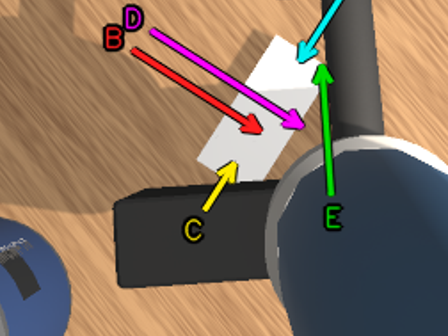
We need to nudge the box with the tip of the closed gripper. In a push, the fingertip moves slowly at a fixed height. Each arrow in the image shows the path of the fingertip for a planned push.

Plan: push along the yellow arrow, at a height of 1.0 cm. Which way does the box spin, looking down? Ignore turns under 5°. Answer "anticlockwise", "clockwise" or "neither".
neither
